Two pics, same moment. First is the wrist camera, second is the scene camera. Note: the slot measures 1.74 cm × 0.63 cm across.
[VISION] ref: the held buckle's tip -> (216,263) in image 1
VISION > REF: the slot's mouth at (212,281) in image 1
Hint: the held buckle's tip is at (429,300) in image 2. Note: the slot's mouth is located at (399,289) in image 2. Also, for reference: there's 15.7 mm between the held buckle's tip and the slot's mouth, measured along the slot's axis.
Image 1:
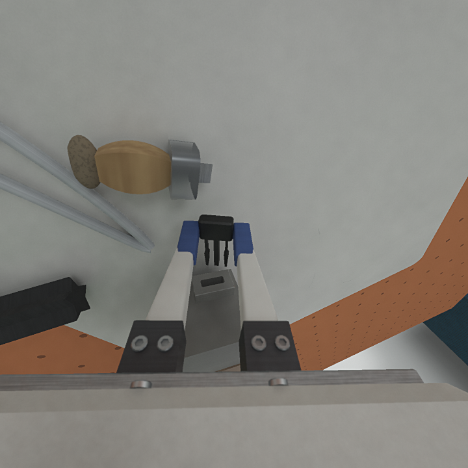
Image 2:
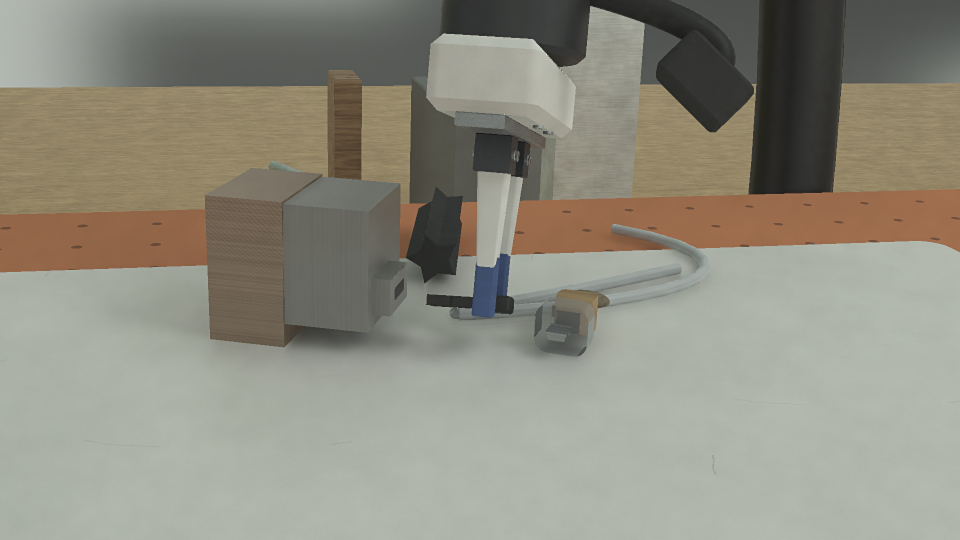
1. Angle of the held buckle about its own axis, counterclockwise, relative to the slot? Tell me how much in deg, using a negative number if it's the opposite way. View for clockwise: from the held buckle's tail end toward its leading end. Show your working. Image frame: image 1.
Across its leading end, its midline runs from (206,262) to (227,264)
Matched to the slot, that would run from (206,265) to (226,261)
So it's rolled about 22° clockwise
Final answer: -22

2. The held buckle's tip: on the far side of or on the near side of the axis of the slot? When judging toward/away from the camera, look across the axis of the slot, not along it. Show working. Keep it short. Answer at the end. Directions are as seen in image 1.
Image 1: leading end at (216,263), slot at (212,281)
Image 2: leading end at (429,300), slot at (399,289)
Let g be the gap along the axis, d the offset away from image 1's camera, and s the offset to the right in image 1
s ≈ 2.7 mm
In image 1 it looks 12.5 mm out along the axis: 0.61 g + 0.79 d - 0.01 s = 12.5
In image 2 it looks 14.7 mm out along the axis: 0.97 g + 0.02 d - 0.24 s = 14.7
Solving: g = 15.7 mm, d = 3.7 mm
Final answer: far side

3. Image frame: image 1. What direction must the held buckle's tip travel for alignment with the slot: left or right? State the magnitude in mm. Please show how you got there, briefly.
Leading end at (216,263), slot at (212,281)
Gap along the axis ≈ 15.7 mm
Pushed straight in, it lands at (216,277)
Its miss has a component of 3.6 px right
Scale that way ≈ 1.35 px/mm
Offset = 3.6 / 1.35 = 2.7 mm
Final answer: left, 2.7 mm

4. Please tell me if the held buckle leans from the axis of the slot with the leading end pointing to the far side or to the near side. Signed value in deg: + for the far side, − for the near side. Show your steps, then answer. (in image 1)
If it were straight, the held buckle would be seen about 43° from end-on
It's seen about 41° from end-on
Its tail end leans 43 - 41 = 2° to the near side, so its leading end points to the far side
Final answer: +2

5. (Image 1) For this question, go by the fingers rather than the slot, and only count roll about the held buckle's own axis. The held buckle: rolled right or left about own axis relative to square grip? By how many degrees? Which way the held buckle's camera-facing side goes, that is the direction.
left, 6°

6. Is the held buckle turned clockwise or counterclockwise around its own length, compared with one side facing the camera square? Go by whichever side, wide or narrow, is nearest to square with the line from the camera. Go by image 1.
clockwise
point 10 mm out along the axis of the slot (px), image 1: (212,272)
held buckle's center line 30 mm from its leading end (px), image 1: (216,230)
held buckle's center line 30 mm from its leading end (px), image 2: (491,304)
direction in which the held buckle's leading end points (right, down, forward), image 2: [-0.99, -0.06, 0.15]
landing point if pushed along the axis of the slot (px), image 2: (397,296)
